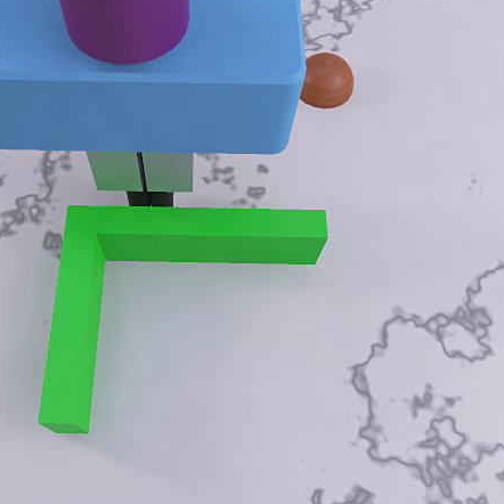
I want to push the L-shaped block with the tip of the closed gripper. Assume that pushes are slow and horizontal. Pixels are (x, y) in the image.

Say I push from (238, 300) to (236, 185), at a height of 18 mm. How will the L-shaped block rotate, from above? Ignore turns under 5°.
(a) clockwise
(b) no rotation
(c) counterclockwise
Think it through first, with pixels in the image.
In the image, it goes mostly up.
The center of mass is at (149, 273).
The push's line passes right of the center of mass.
Pushing up, right of the center of mass, turns it counterclockwise.
Answer: c
